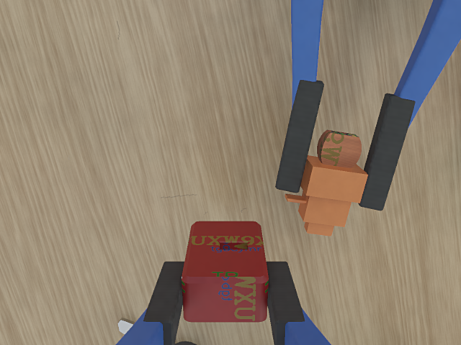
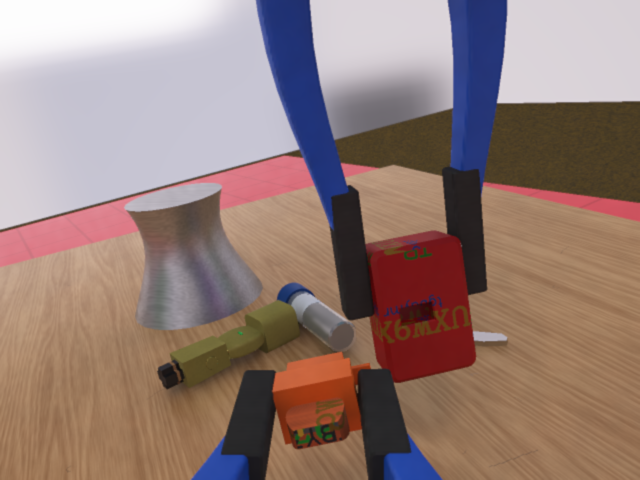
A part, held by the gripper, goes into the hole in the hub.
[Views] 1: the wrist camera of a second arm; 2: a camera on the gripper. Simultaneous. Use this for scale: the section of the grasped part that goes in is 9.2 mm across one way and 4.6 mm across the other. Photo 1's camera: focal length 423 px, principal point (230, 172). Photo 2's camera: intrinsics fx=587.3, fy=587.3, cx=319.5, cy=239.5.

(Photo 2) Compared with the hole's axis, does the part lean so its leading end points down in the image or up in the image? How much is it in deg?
Up, 4°

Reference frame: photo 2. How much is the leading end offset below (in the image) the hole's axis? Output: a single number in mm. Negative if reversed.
13

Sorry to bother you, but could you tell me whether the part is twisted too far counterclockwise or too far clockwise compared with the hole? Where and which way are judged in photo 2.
Counterclockwise

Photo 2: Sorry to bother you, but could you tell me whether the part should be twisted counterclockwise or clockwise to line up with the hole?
Clockwise

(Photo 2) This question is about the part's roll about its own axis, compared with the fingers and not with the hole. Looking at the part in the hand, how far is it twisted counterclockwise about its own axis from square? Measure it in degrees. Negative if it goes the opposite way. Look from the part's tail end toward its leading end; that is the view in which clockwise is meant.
12
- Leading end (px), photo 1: (317, 231)
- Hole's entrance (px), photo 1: (233, 245)
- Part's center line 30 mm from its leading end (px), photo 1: (337, 153)
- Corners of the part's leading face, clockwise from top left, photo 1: (304, 227), (327, 230), (330, 236), (307, 233)
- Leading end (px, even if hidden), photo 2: (318, 364)
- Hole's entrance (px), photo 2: (417, 314)
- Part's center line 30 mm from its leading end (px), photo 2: (317, 419)
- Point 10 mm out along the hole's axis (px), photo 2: (429, 324)
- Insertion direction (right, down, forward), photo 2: [-0.16, -0.13, 0.98]
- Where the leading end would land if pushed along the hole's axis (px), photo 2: (317, 363)
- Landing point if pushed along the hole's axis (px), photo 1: (317, 234)
